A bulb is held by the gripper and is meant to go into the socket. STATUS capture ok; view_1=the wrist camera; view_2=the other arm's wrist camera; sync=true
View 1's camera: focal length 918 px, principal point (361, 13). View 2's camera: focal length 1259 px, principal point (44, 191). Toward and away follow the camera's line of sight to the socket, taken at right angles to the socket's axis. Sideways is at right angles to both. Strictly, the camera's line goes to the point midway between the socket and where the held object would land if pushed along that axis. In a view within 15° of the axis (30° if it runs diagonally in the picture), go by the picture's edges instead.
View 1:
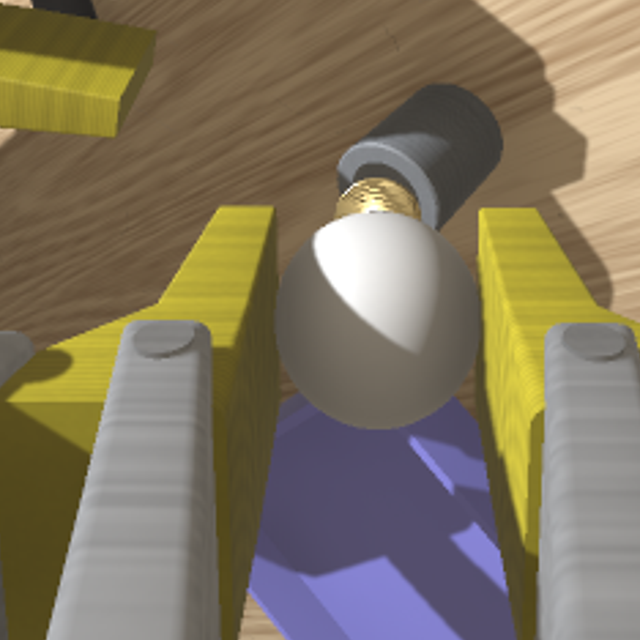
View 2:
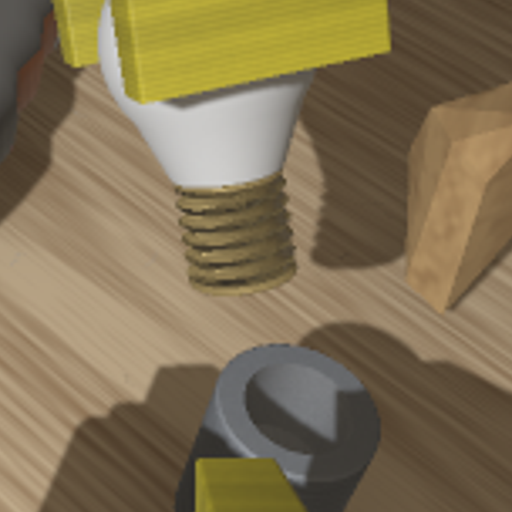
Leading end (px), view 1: (377, 216)
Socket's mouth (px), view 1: (385, 197)
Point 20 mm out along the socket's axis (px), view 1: (310, 271)
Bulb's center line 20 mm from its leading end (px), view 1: (377, 289)
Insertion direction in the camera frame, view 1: [0.55, -0.36, 0.76]
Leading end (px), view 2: (243, 277)
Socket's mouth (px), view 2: (299, 407)
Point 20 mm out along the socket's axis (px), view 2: (353, 288)
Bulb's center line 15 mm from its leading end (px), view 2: (223, 142)
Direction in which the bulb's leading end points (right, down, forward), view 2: [0.18, 0.95, 0.24]
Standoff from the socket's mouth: 14 mm
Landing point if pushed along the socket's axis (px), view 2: (213, 358)
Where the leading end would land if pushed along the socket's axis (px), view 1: (426, 167)
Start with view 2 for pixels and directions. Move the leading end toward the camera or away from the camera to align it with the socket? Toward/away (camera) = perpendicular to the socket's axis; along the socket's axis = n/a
Toward
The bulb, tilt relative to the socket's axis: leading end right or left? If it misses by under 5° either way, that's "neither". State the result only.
Right
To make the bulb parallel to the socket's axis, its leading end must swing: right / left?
Left
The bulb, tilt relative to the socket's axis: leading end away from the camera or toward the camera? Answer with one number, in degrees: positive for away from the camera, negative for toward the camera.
-21.3
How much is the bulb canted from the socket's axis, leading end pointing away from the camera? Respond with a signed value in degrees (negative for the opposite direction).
-21.3
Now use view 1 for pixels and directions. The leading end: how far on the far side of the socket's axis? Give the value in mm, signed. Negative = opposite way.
-11
